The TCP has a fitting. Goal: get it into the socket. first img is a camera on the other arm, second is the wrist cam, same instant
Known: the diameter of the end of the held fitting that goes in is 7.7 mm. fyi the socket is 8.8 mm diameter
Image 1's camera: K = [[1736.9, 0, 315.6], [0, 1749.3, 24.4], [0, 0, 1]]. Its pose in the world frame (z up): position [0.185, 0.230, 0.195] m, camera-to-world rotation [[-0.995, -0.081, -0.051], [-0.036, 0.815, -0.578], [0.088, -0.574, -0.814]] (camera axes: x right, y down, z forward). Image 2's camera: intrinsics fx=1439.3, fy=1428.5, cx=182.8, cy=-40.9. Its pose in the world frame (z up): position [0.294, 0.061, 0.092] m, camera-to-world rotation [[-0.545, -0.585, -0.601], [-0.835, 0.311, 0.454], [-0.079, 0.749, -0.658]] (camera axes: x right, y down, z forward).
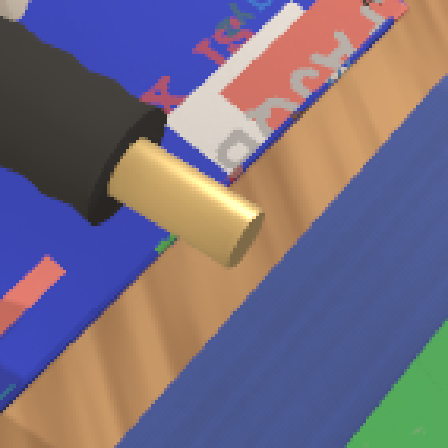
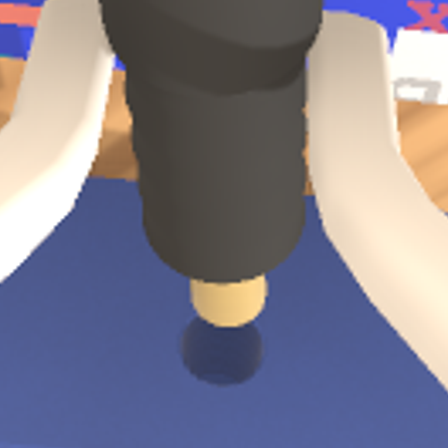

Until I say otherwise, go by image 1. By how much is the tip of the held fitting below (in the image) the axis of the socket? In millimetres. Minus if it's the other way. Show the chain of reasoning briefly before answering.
Leading end at (246, 239), socket at (305, 276)
Gap along the axis ≈ 8.3 mm
Pushed straight in, it lands at (304, 282)
Its miss has a component of 5.1 px down in the image
Scale that way ≈ 9.06 px/mm
Offset = 5.1 / 9.06 = 0.6 mm
Answer: +0.6
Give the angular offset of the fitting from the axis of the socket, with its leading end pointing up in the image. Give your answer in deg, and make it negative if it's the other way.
+5
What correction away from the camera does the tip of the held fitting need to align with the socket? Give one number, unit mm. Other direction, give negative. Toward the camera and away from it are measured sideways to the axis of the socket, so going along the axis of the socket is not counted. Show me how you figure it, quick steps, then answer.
Image 1: leading end at (246, 239), socket at (305, 276)
Image 2: leading end at (228, 294), socket at (222, 344)
Let g be the gap along the axis, d the offset away from image 1's camera, and s the offset downward in image 1
s ≈ 0.6 mm
In image 1 it looks 7.8 mm out along the axis: 0.98 g - 0.22 d = 7.8
In image 2 it looks 5.1 mm out along the axis: 0.44 g + 0.83 d + 0.33 s = 5.1
Solving: g = 8.3 mm, d = 1.5 mm
Answer: -1.5
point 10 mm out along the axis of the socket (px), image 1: (235, 225)
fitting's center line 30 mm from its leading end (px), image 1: (34, 109)
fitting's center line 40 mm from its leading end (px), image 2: (215, 61)
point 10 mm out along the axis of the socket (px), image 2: (227, 300)
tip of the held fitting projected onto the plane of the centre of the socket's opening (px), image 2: (224, 331)
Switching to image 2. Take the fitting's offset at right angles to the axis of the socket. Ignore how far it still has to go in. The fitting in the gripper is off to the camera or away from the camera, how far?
Away from the camera, 1.5 mm.
